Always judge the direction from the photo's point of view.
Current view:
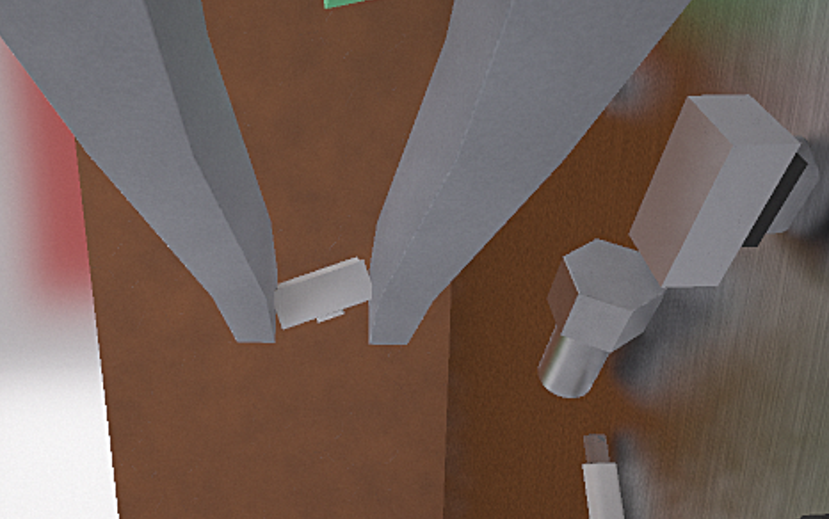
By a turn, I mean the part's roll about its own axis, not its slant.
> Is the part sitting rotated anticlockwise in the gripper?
Yes
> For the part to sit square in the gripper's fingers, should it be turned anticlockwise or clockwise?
Clockwise
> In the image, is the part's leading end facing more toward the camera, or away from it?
Away
